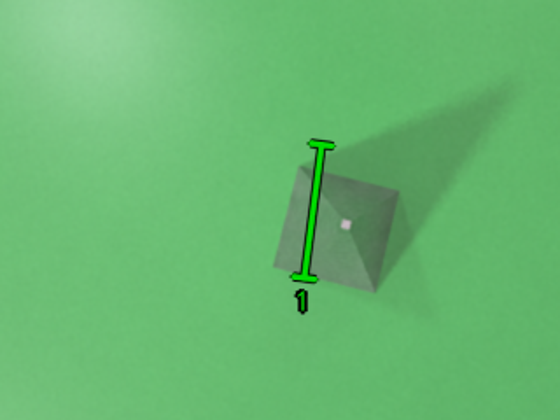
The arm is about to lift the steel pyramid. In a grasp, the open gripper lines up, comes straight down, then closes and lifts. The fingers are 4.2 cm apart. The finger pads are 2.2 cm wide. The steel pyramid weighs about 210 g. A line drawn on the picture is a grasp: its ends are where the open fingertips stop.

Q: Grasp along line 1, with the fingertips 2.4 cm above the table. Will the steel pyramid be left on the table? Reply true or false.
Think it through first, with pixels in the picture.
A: Open fingertips: (304, 277) and (321, 144)
Way in: clear.
The fingers overlap it by 3.2 cm from their tips.
Width at the pads: 2.2 cm
Once gripped, the pads press on it about 20° from head-on.
Weight: about 210 g
Center of mass: (338, 227), 0.5 cm horizontally from the middle of where it's gripped
The pads can hold that.
Answer: false
